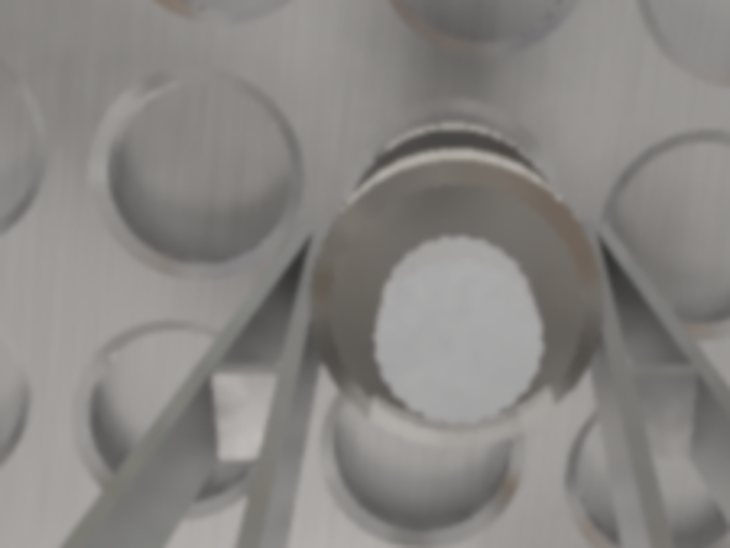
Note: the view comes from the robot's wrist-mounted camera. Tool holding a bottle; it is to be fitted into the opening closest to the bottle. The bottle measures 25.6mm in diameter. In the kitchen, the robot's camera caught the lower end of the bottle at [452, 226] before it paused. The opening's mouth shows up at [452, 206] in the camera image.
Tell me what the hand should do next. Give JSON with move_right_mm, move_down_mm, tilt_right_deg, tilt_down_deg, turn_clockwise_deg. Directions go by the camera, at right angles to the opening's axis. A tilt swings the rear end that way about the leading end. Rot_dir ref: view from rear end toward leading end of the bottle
{"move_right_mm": 0.0, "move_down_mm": 0.2, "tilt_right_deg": -1, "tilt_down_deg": 0, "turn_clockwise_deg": 0}
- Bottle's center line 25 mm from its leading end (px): [453, 259]
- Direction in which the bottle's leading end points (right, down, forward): [-0.01, -0.16, 0.99]
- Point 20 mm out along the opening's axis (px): [452, 225]
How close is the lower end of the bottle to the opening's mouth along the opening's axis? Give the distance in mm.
Hard to tell when looking along the axis: about 18 to 38 mm. A look from the side would help.
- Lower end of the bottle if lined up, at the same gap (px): [452, 228]
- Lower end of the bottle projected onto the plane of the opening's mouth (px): [452, 204]
